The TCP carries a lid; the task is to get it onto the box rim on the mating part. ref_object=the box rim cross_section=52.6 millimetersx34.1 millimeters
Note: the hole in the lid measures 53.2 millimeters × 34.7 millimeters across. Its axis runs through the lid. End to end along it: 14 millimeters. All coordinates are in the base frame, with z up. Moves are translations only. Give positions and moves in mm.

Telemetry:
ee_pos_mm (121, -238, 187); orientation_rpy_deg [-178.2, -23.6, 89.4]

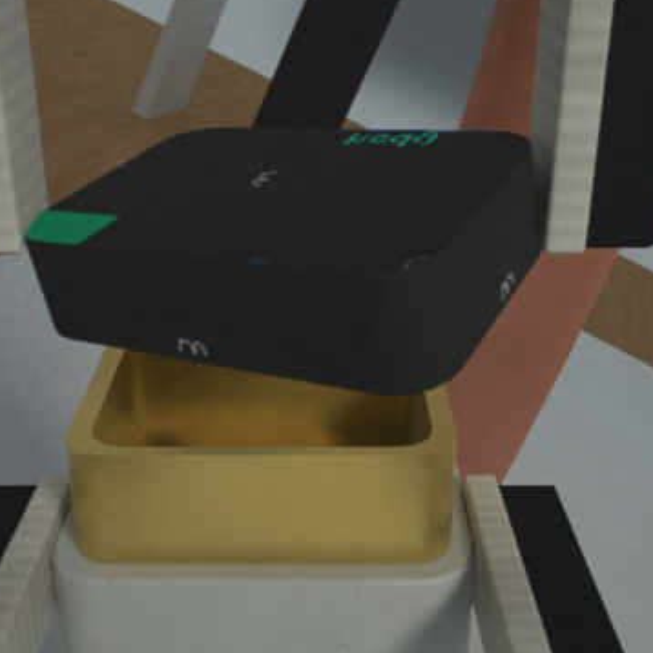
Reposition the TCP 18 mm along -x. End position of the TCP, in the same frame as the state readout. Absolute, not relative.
(103, -238, 187)
